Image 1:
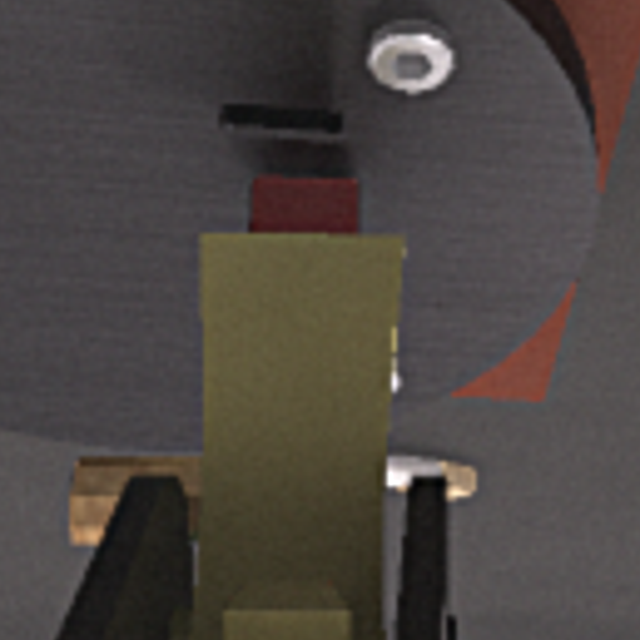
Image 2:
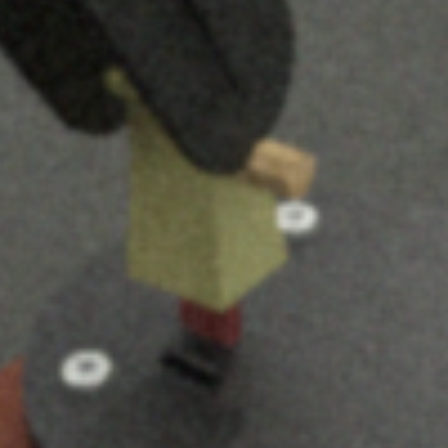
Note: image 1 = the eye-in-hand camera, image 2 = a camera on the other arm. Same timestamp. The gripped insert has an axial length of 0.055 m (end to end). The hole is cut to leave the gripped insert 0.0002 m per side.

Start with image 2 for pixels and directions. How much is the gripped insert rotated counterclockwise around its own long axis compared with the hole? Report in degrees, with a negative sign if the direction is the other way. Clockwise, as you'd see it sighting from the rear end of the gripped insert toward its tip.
3
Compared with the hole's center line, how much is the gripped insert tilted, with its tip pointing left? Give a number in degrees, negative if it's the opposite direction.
-1
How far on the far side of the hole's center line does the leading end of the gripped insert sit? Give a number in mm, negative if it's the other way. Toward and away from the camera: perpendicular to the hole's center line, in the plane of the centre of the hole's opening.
5.7
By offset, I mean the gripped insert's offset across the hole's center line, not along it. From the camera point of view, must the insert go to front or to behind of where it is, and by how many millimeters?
To front, 5.7 mm
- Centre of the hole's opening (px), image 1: (284, 122)
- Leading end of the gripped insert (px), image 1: (306, 186)
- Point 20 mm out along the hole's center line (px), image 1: (262, 359)
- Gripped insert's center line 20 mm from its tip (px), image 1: (297, 424)
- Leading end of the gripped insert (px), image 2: (211, 331)
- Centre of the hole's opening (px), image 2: (191, 368)
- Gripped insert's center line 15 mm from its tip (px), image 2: (204, 223)
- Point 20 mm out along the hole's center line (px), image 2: (183, 224)
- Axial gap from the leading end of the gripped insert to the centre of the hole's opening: 0.7 mm
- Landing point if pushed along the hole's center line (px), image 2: (211, 337)
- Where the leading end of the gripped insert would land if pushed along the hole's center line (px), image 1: (306, 178)
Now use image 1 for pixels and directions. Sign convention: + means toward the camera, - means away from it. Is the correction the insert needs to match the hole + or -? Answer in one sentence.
The correction is +.
